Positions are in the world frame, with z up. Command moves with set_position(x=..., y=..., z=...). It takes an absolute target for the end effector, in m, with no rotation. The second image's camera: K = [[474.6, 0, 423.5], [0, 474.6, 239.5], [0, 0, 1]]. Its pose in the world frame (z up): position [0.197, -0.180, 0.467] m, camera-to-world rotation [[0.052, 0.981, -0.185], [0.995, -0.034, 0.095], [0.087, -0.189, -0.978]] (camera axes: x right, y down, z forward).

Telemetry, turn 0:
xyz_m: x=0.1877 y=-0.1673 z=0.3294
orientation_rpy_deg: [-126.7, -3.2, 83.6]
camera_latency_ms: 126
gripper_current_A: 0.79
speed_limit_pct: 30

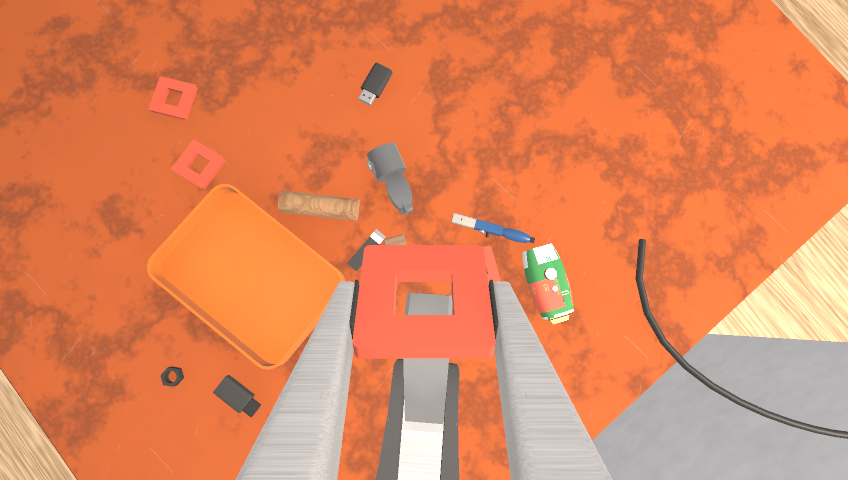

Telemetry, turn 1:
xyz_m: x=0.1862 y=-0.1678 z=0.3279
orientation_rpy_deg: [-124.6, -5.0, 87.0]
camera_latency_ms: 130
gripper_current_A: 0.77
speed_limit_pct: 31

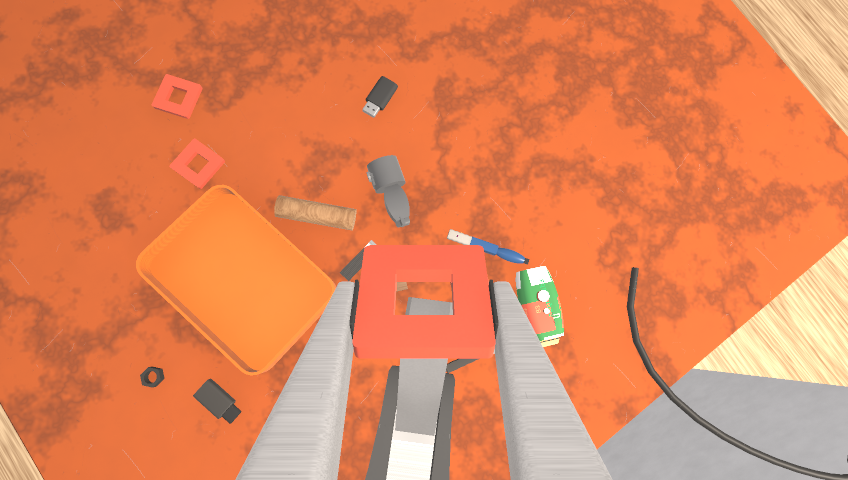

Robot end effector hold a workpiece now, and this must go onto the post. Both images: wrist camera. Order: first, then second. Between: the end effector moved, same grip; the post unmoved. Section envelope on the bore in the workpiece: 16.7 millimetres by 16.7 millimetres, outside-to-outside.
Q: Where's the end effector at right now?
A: x=0.1862 y=-0.1678 z=0.3279
